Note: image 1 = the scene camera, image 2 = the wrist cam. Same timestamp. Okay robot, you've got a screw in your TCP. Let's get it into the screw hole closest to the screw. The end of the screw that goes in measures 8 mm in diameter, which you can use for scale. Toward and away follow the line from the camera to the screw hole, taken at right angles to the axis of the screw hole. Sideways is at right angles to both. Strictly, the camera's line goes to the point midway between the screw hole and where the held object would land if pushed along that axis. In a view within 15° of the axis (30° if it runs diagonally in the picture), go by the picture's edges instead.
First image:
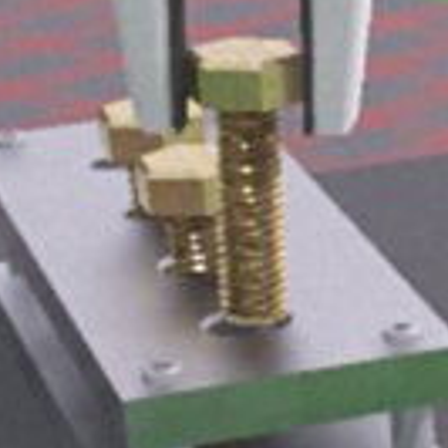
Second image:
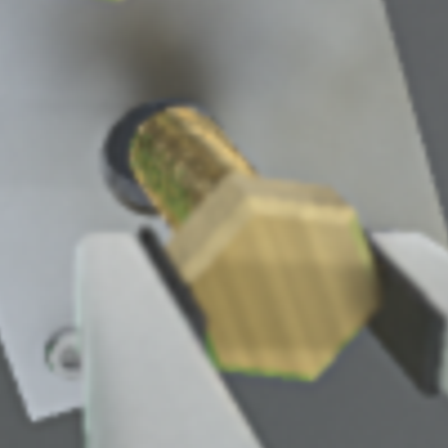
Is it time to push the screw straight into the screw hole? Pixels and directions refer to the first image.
Not yet. Tilt the screw's rear end 4° to the left, pivoting on its tip. Shift the screw 1 mm to the left and 1 mm toward the viewer. Then slide it straight in.
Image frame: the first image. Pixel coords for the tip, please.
(254, 315)
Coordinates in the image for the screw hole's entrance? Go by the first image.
(246, 321)
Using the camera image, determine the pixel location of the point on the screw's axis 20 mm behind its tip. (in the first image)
(248, 149)
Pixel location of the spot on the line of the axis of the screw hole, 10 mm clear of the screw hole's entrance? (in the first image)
(238, 240)
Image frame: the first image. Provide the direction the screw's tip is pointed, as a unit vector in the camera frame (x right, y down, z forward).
[-0.01, 0.94, 0.33]
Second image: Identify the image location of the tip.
(175, 150)
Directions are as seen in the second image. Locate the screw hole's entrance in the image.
(164, 159)
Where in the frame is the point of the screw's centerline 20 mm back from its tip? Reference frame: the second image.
(237, 233)
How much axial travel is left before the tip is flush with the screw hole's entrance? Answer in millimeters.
0 mm
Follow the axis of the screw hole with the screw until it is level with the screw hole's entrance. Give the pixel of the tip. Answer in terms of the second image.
(174, 149)
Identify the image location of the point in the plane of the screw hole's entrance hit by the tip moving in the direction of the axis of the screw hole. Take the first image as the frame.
(254, 319)
